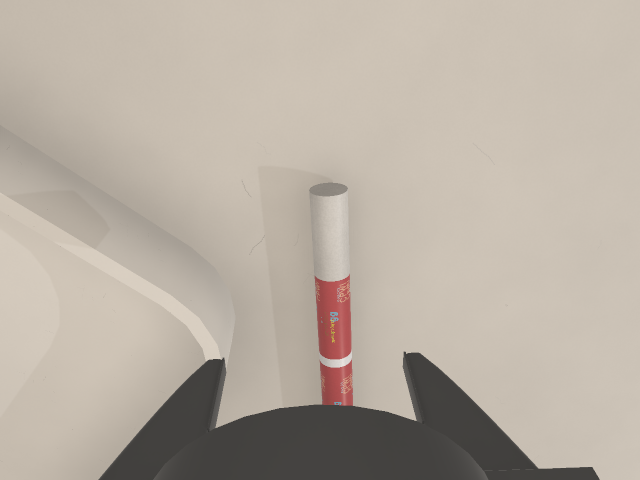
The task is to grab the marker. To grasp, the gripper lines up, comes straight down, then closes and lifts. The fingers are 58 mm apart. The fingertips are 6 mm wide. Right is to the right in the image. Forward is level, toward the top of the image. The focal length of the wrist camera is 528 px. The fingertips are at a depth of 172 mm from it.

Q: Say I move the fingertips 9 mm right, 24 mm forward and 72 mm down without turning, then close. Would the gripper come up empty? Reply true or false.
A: false

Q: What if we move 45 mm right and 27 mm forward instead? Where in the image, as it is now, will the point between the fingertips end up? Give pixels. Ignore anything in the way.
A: [462, 289]

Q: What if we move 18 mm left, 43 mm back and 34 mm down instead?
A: [269, 392]

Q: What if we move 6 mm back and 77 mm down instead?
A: [311, 265]

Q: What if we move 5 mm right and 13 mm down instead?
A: [326, 338]
